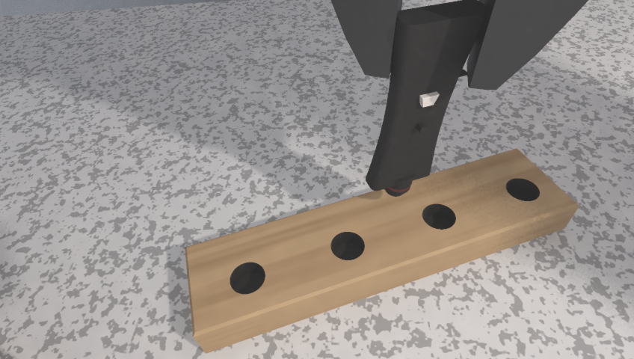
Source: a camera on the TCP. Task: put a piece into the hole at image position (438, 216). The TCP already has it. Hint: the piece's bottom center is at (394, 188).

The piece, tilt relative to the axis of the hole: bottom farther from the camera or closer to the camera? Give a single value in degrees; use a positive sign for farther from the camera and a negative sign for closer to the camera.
0.9
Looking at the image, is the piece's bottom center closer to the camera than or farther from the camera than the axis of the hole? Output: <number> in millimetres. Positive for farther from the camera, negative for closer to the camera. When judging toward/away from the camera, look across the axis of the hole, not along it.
2
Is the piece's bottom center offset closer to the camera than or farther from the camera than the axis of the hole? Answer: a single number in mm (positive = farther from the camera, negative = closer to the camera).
2
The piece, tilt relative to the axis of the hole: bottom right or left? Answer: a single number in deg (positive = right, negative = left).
-5.7
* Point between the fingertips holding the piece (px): (428, 72)
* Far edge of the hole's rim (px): (440, 204)
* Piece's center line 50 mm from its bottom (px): (429, 62)
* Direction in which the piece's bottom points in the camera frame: [-0.02, 0.66, 0.75]
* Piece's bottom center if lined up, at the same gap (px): (442, 201)
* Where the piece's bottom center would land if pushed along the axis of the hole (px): (392, 203)
